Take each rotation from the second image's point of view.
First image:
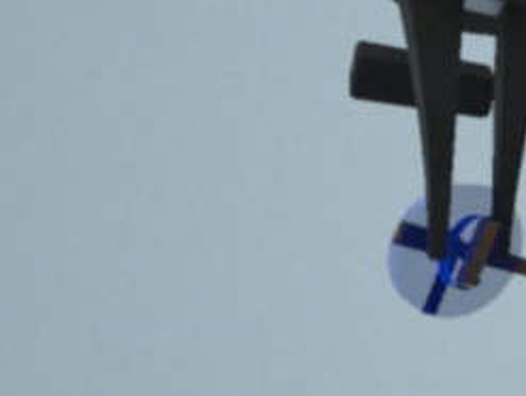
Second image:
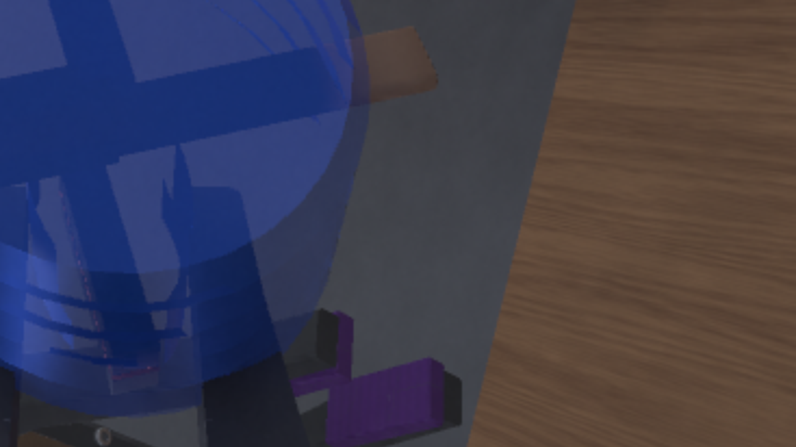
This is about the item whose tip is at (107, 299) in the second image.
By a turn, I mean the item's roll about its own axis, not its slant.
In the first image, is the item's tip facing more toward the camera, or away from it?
toward
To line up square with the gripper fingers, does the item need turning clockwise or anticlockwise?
clockwise
